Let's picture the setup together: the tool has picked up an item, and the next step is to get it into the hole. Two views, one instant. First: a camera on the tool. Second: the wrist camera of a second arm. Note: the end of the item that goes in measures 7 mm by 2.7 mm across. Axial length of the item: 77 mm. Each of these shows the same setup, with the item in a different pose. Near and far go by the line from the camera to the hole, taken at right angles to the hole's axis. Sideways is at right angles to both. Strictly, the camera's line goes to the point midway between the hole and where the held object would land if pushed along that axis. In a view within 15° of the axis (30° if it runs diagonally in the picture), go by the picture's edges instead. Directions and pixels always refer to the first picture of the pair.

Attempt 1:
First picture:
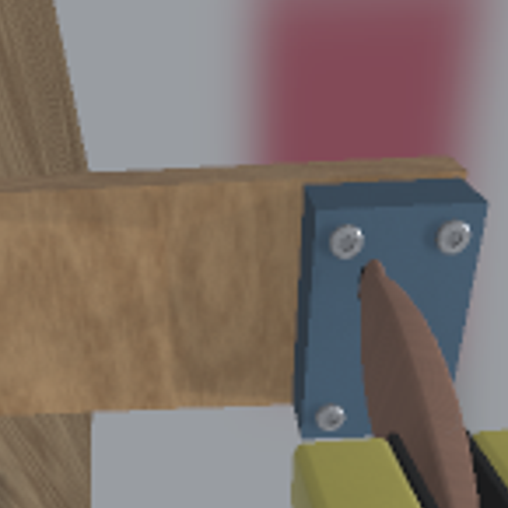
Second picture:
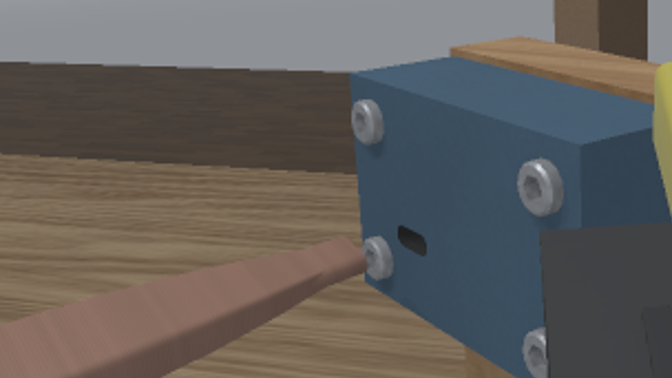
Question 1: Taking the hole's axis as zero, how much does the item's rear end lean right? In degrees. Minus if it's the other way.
-4
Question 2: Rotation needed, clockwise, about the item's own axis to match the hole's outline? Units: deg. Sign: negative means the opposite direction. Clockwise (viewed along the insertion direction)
-12
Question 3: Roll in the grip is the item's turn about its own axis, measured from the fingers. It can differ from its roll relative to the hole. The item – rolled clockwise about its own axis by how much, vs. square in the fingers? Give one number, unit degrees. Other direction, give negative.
12
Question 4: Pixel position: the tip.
[369, 277]
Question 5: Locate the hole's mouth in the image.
[366, 283]
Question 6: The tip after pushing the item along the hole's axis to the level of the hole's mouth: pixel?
[362, 265]
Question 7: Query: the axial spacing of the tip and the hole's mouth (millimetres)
6.3

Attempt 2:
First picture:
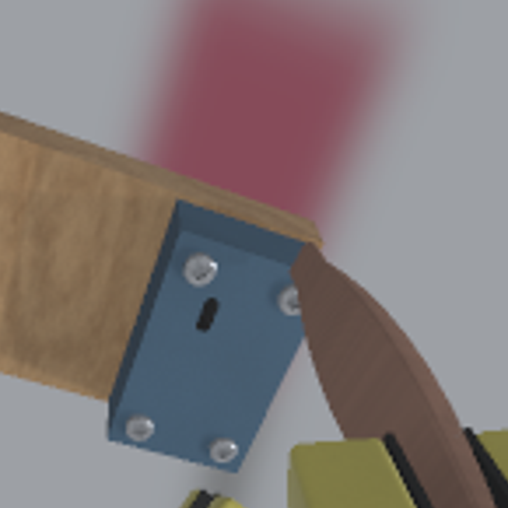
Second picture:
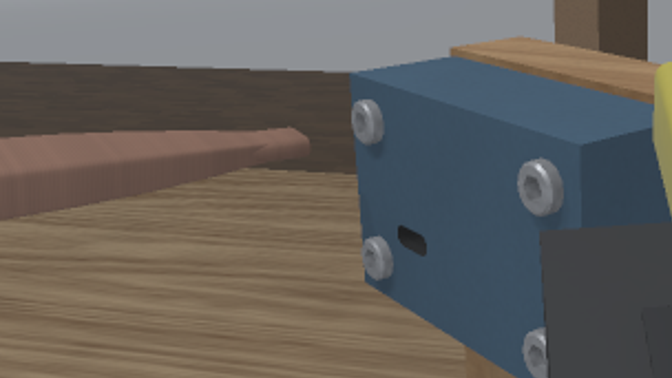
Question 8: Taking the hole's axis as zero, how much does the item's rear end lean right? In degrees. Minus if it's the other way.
4
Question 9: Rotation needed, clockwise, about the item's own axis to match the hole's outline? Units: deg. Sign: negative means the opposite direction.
-5
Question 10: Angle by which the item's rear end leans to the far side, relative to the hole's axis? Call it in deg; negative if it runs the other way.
2
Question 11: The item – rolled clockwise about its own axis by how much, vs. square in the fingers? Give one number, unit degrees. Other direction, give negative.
27
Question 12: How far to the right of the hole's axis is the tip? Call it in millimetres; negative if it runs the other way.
18.9
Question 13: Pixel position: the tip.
[303, 260]
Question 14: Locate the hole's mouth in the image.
[207, 315]
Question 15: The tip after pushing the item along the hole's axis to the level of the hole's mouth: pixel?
[297, 246]
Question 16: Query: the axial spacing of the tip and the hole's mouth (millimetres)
6.2

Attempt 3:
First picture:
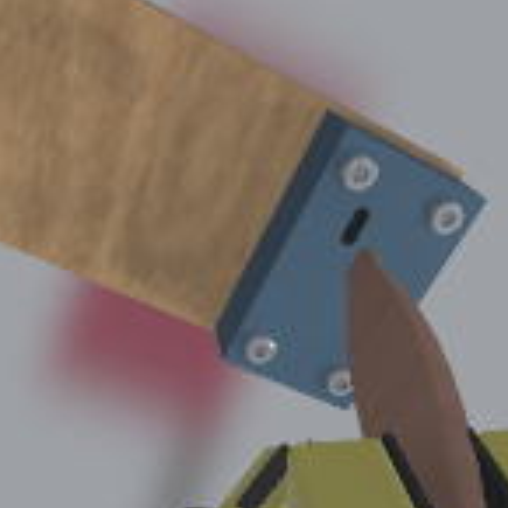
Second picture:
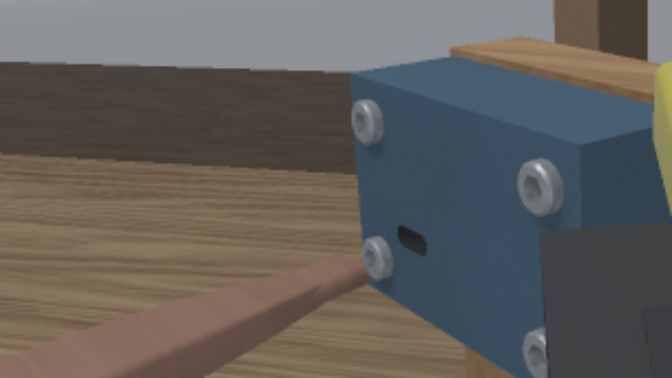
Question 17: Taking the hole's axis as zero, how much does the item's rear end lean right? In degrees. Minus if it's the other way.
-6
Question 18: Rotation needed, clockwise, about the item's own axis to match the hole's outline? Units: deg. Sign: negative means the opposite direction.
1
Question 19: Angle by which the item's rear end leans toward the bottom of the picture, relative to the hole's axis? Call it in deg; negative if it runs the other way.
3
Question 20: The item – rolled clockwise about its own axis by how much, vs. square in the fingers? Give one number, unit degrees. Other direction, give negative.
27
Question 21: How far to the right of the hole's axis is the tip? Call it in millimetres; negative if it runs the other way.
-1.4
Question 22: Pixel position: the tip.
[358, 264]
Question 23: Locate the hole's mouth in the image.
[355, 226]
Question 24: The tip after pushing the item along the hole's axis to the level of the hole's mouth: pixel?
[345, 245]
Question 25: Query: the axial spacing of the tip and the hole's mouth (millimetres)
10.2

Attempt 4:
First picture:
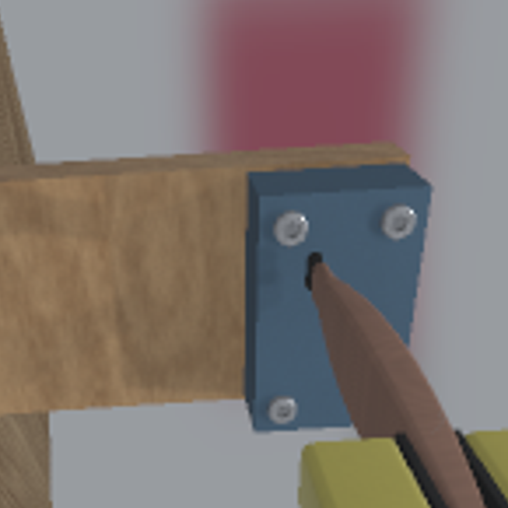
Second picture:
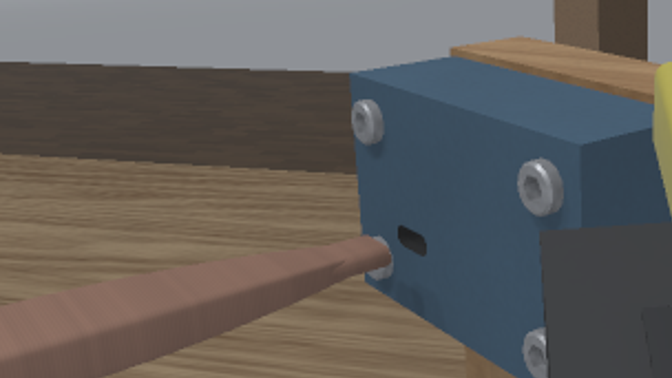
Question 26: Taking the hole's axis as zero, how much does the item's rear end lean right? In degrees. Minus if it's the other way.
0
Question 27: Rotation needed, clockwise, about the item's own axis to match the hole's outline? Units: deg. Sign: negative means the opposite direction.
0
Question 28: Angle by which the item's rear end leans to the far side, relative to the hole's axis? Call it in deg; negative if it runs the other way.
0
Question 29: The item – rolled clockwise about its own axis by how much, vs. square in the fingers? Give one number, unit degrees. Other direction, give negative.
0
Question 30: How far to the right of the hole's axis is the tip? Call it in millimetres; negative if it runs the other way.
0.0
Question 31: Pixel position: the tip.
[319, 281]
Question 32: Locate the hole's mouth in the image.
[313, 271]
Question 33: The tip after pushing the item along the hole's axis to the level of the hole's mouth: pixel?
[313, 271]
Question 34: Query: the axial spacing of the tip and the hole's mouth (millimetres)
4.9

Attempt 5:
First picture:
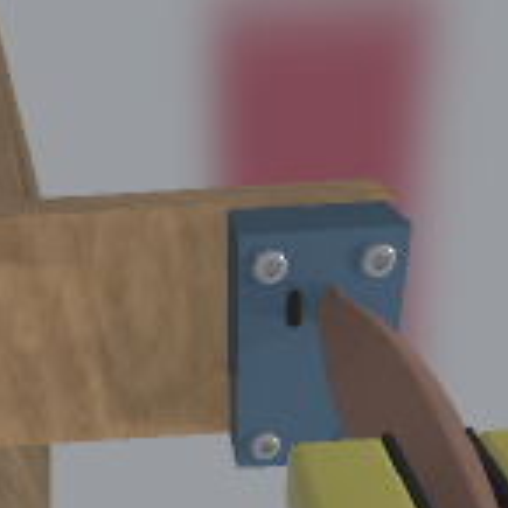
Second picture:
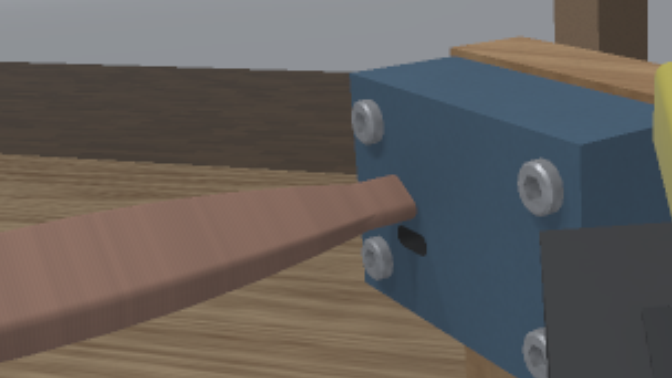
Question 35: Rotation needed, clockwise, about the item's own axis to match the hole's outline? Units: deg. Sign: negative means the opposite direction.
-28
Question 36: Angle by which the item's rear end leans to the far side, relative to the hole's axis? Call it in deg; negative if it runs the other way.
-3
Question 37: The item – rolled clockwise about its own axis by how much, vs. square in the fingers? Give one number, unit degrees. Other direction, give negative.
28
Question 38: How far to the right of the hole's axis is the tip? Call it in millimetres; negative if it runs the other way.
5.5
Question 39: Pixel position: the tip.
[326, 303]
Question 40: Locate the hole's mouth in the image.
[294, 309]
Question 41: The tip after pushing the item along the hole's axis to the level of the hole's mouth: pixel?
[326, 303]
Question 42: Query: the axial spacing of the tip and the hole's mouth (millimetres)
0.3

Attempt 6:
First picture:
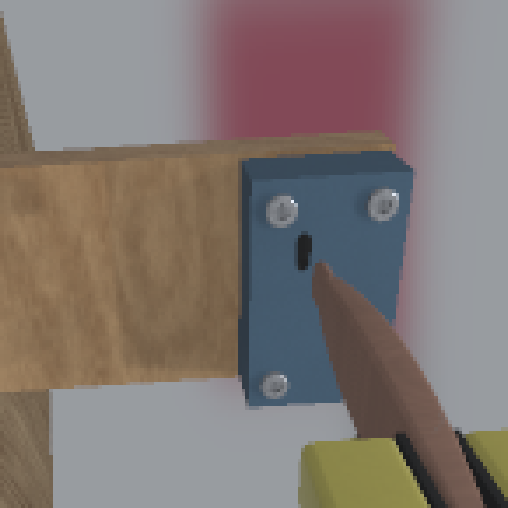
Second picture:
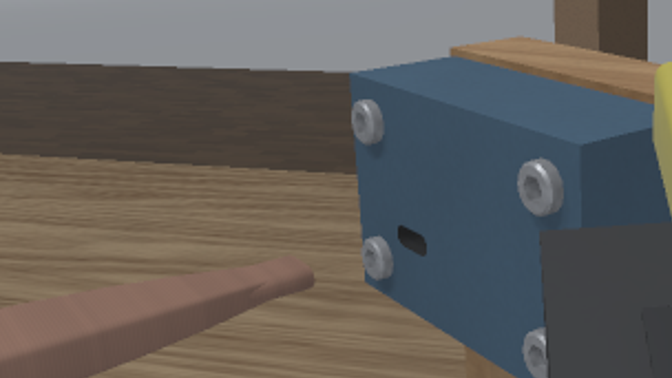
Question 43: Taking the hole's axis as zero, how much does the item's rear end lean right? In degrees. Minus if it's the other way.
0
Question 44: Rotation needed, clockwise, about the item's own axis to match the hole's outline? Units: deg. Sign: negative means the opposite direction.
0
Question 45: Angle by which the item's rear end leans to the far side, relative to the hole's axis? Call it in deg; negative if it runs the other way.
0
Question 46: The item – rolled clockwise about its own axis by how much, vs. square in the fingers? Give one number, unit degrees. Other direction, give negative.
0
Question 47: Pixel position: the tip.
[319, 280]
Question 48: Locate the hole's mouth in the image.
[303, 252]
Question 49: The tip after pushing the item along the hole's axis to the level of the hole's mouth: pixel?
[303, 251]
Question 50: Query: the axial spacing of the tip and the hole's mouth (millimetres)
15.0
